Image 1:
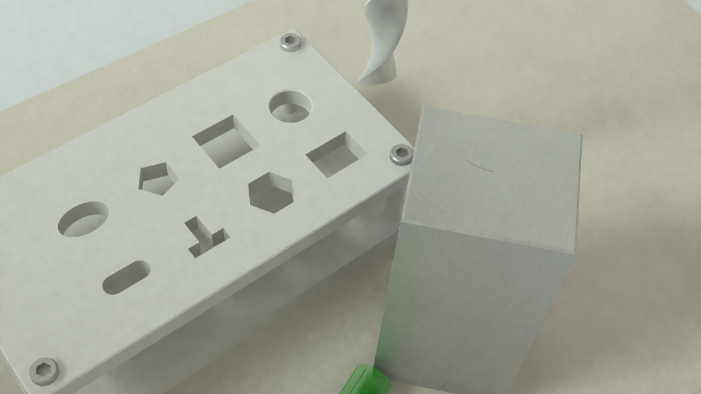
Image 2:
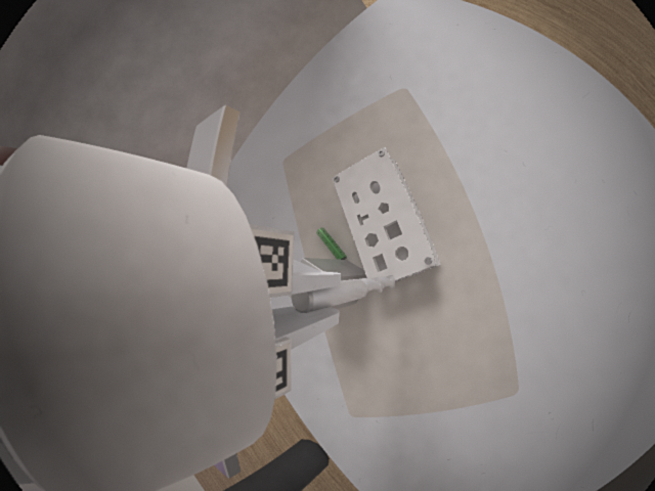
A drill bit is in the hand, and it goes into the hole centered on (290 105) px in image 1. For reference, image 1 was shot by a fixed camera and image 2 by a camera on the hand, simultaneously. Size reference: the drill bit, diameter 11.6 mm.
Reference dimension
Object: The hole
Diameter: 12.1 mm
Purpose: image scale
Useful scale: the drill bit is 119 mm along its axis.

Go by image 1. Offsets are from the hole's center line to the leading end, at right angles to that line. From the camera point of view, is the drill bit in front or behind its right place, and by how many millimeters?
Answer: Behind, 3.1 mm
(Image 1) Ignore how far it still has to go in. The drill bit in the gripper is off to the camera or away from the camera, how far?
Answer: Away from the camera, 3.1 mm.
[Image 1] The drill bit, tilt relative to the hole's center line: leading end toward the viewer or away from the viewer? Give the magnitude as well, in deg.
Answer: 0.0°
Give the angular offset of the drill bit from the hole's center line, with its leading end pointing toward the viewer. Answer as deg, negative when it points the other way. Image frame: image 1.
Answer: 0.0
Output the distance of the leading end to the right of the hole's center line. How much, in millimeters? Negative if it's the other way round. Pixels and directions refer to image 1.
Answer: 24.2
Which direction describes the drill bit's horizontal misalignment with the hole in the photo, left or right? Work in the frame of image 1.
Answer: Right
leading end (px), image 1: (377, 77)
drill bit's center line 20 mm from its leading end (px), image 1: (383, 26)
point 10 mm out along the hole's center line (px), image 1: (291, 82)
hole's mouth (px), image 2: (401, 253)
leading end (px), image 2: (392, 282)
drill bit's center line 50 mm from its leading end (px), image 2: (368, 286)
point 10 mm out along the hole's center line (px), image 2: (398, 253)
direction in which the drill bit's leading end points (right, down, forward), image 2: [0.52, 0.04, 0.86]
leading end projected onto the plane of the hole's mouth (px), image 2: (395, 281)
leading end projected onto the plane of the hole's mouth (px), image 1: (374, 103)
